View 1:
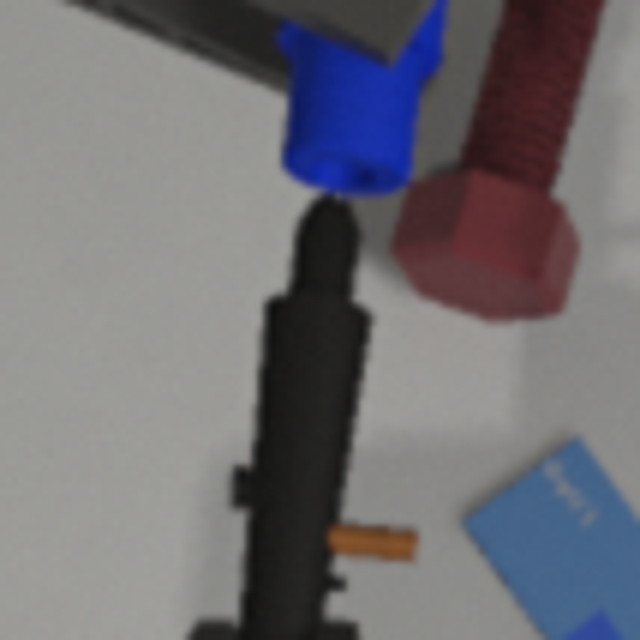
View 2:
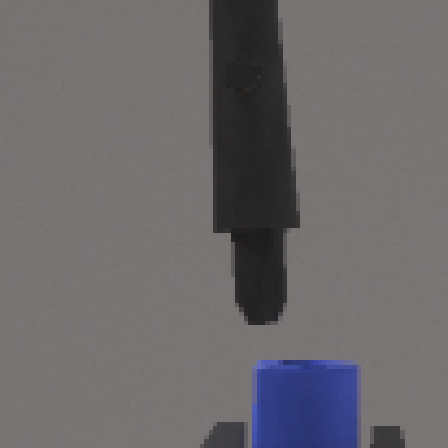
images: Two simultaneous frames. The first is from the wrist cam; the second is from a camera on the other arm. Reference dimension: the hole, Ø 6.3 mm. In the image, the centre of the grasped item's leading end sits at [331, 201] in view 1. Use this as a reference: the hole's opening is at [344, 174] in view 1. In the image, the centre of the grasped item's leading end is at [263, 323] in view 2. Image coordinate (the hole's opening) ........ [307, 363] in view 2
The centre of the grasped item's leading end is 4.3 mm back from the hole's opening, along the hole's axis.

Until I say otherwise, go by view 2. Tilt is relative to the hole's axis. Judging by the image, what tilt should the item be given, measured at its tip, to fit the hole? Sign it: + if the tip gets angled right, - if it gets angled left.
-4°

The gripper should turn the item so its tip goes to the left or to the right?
So the tip goes to the left.
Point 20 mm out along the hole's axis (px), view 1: [318, 391]
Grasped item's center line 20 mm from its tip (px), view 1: [305, 420]
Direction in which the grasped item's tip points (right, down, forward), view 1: [0.11, -0.97, 0.21]
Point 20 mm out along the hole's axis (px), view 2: [310, 180]
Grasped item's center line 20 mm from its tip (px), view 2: [251, 140]
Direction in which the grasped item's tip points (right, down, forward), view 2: [0.05, 0.99, 0.12]
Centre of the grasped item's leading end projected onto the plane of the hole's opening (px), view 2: [262, 362]
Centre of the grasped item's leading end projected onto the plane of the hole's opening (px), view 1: [337, 154]
